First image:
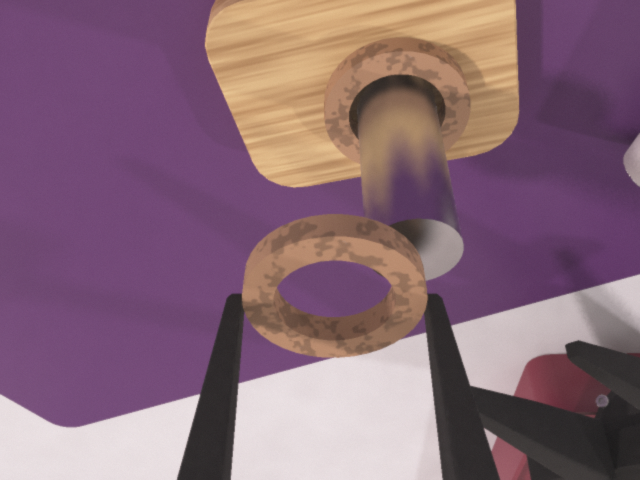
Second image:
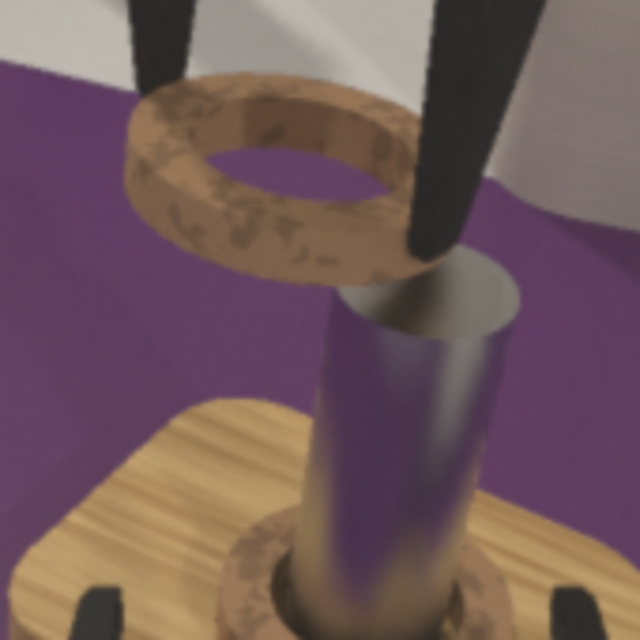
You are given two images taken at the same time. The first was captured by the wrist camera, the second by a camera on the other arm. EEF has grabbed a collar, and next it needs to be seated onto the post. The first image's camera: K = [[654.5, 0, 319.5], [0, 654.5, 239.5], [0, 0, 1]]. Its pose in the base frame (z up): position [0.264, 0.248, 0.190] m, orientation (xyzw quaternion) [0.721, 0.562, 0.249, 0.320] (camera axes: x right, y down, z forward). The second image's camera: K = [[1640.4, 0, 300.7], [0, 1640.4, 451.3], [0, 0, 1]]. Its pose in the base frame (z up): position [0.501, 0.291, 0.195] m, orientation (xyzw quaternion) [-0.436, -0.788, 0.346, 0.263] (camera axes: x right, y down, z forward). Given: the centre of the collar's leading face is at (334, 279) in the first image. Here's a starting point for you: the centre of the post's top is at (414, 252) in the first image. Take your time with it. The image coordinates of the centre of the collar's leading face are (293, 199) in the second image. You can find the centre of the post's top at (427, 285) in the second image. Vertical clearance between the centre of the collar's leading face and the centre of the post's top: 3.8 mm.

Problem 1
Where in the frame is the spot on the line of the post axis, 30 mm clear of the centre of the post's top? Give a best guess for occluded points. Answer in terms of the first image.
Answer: (431, 385)
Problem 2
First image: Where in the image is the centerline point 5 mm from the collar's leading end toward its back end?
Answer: (334, 298)
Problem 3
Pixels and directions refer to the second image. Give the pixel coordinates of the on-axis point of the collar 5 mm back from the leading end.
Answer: (300, 156)
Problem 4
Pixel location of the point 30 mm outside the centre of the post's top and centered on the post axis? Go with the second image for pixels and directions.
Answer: (479, 13)
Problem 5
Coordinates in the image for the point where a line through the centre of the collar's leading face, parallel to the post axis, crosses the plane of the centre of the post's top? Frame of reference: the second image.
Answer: (289, 230)
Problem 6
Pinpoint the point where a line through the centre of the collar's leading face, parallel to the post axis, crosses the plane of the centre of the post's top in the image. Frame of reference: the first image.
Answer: (333, 264)
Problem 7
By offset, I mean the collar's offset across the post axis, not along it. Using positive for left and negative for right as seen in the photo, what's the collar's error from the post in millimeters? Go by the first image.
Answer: +16.4 mm
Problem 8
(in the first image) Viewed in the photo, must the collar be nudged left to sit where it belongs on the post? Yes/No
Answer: No
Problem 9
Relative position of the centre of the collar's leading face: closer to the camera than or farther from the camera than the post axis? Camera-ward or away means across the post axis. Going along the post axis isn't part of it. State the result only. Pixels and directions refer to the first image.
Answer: farther
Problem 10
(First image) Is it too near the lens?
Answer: No
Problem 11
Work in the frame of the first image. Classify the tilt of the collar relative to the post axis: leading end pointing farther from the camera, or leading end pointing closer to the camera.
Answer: farther
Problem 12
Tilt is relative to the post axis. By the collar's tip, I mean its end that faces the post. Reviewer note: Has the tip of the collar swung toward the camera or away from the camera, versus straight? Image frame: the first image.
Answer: The tip has swung 4° away from the camera.
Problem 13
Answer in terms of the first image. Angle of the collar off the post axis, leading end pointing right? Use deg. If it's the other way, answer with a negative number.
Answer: 0
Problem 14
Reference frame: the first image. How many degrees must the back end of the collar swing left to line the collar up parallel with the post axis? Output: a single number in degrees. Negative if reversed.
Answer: 0
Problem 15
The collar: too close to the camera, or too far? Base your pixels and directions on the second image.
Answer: Too far
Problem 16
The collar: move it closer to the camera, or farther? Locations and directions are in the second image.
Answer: Closer
